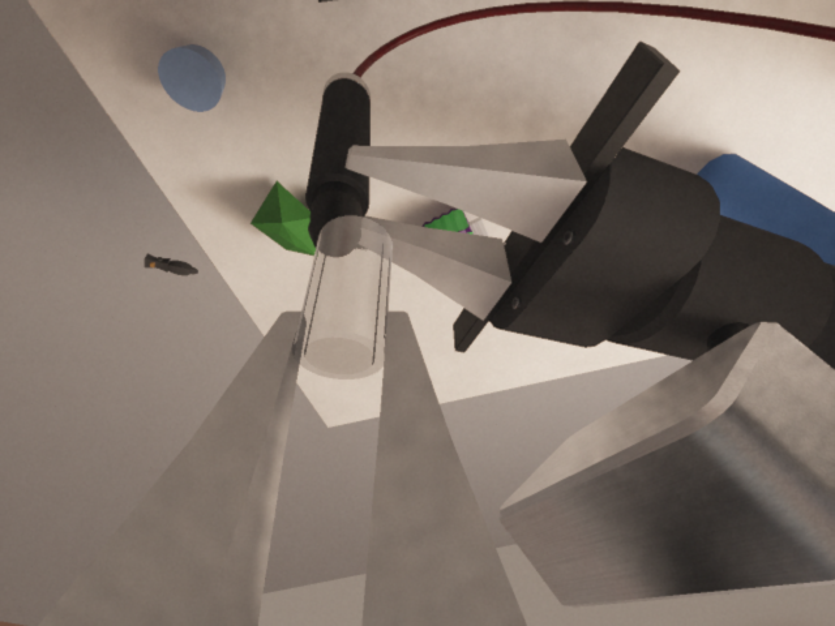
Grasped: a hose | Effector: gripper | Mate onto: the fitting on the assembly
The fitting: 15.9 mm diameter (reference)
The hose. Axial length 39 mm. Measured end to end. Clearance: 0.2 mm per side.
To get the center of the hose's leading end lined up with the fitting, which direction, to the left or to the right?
left
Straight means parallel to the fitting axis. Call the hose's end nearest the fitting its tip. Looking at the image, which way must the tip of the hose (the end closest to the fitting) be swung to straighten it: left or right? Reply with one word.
left
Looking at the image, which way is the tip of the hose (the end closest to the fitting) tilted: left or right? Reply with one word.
right
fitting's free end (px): (334, 242)
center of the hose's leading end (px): (356, 244)
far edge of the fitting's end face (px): (333, 257)
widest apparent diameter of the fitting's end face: 43 px
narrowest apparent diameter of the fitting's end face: 31 px
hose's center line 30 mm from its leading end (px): (344, 327)
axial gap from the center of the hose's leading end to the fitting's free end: 1 mm
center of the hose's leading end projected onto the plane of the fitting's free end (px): (356, 241)
